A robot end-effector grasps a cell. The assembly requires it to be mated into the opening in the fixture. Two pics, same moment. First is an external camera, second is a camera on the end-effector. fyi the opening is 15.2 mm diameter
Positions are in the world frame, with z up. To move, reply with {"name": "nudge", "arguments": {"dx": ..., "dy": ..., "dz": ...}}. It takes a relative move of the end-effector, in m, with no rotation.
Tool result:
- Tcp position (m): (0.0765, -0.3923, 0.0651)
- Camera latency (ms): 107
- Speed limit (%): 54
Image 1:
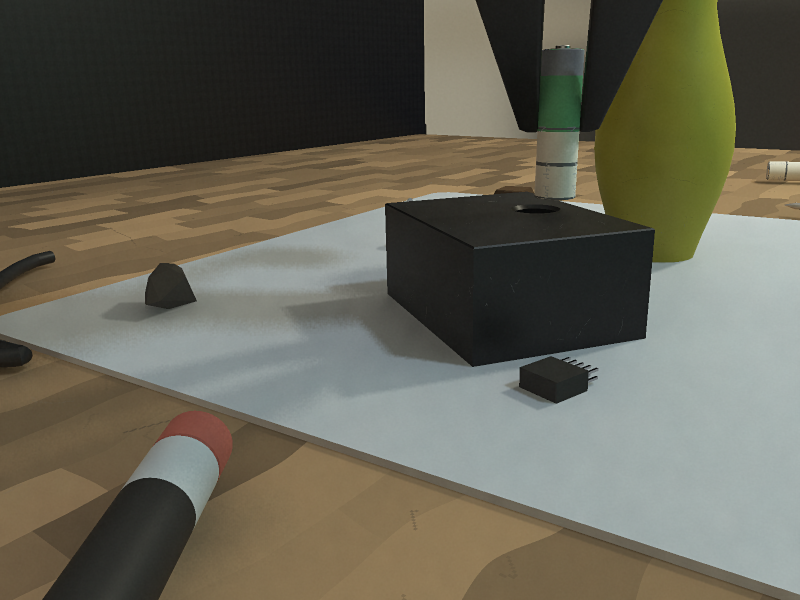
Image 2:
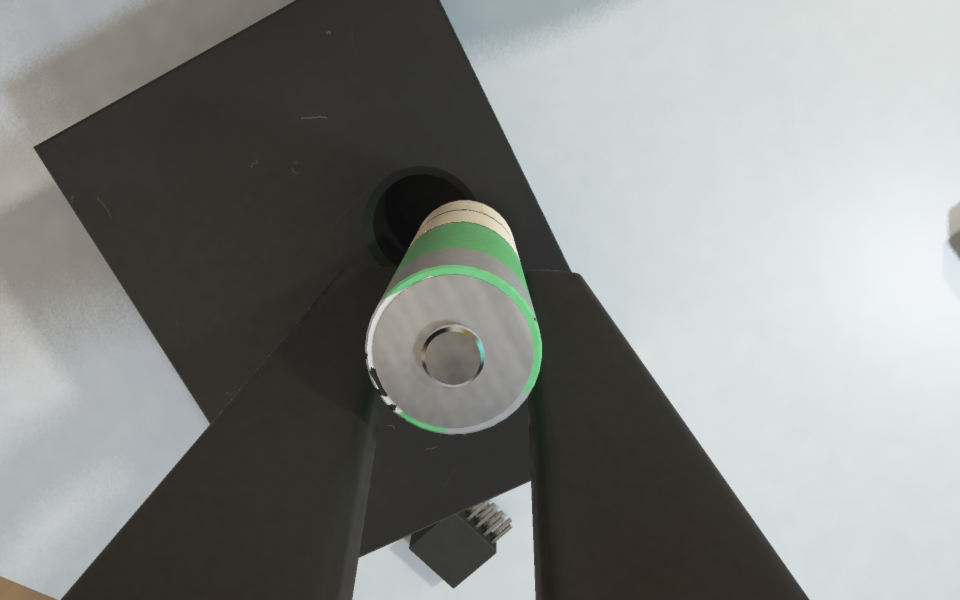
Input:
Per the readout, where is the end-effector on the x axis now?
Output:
0.0765 m
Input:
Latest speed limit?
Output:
54%
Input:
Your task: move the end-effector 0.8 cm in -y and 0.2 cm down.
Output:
{"name": "nudge", "arguments": {"dx": 0.0000, "dy": -0.0080, "dz": -0.0020}}
